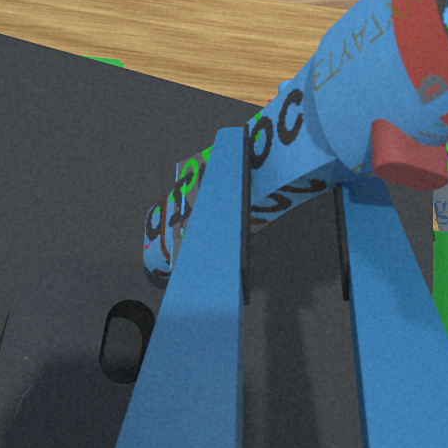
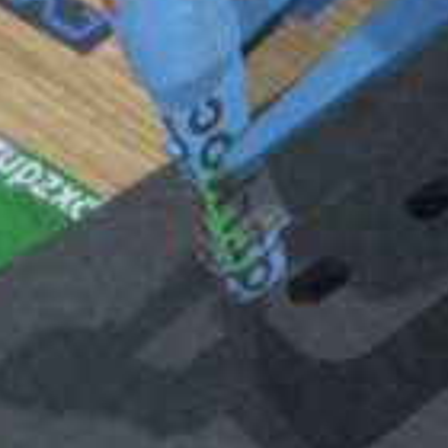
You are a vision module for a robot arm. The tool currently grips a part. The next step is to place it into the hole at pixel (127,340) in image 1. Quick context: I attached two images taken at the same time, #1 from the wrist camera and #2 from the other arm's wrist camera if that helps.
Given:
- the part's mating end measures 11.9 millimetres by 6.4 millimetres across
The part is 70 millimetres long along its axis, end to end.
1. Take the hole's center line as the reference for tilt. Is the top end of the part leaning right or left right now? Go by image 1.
Right
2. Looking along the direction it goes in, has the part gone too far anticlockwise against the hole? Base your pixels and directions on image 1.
Yes
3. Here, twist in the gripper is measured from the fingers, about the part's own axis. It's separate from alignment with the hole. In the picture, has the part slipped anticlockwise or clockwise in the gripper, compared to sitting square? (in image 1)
clockwise
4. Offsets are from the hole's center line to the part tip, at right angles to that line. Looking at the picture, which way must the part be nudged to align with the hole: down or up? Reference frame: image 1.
Down
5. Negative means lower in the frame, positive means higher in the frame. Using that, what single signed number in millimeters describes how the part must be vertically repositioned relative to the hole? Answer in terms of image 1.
-12 mm
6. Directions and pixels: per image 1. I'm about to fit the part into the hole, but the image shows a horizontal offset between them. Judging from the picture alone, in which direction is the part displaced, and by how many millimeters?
Right, 2 mm.
